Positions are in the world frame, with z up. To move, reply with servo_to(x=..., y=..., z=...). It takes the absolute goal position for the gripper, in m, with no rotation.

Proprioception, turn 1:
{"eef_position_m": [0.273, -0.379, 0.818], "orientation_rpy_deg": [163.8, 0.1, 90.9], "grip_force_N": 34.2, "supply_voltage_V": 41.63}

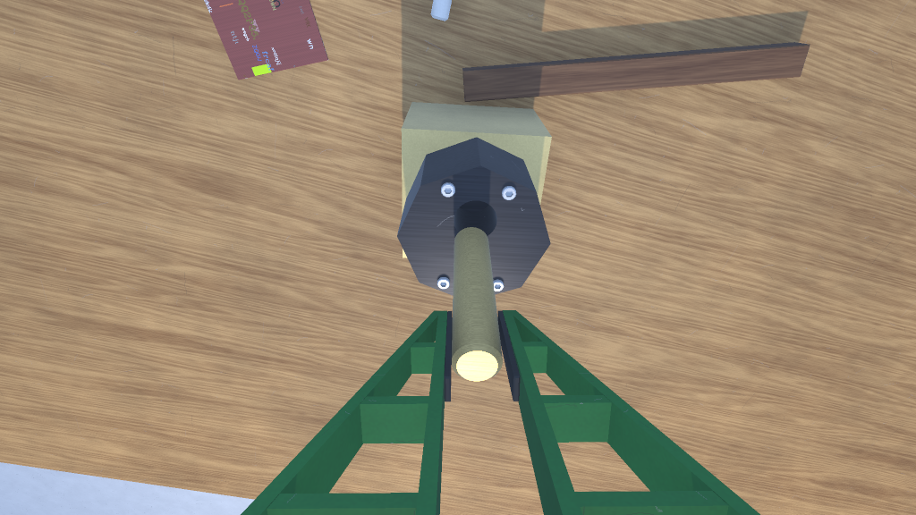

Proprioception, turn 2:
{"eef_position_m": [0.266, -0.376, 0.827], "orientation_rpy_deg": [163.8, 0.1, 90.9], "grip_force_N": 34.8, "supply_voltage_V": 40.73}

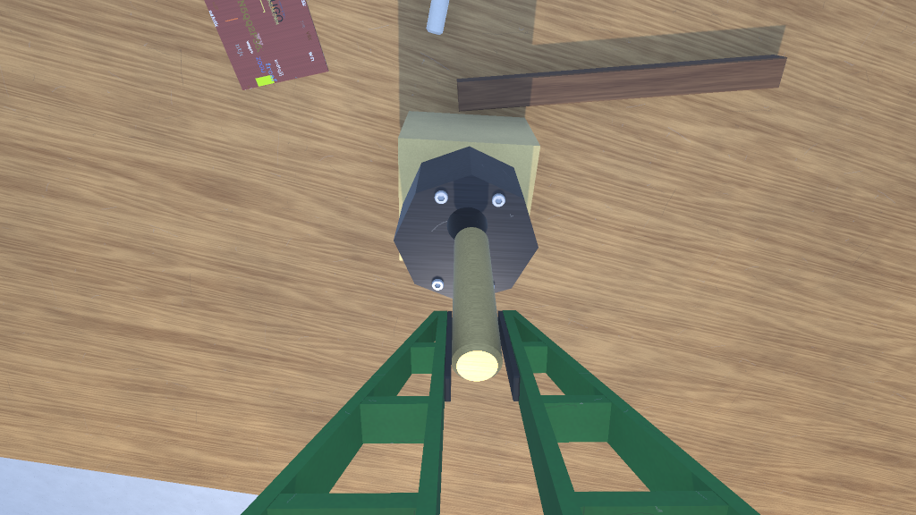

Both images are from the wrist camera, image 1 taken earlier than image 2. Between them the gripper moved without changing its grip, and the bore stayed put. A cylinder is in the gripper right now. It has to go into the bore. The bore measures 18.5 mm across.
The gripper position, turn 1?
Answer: [0.273, -0.379, 0.818]
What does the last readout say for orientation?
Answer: [163.8, 0.1, 90.9]
